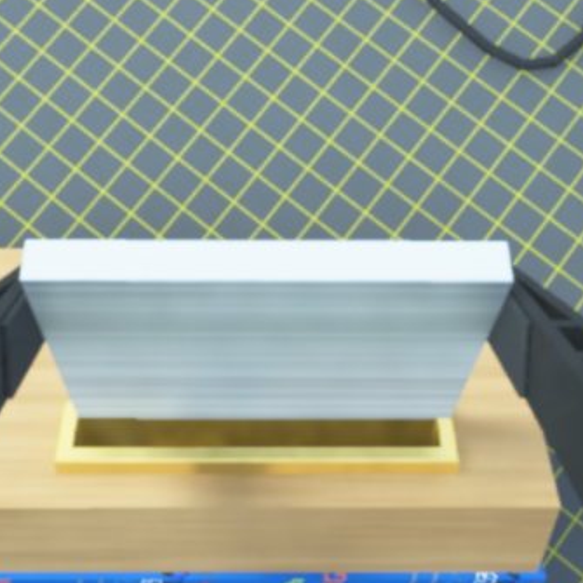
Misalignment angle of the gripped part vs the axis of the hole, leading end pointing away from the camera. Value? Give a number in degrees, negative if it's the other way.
+15
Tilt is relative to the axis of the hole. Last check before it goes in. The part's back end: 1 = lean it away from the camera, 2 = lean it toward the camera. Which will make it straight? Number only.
1
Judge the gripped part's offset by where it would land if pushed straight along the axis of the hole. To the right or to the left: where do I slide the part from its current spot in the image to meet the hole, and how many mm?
To the left, 1.4 mm
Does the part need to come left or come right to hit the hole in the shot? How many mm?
Left, 1.4 mm
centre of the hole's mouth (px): (256, 429)
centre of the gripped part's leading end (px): (264, 402)
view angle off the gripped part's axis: 20°
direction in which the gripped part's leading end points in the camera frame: [-0.01, 0.56, 0.83]
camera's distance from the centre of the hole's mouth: 18.4 cm
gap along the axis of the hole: 7.9 mm
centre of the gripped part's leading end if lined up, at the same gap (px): (256, 402)
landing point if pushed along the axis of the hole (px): (264, 429)
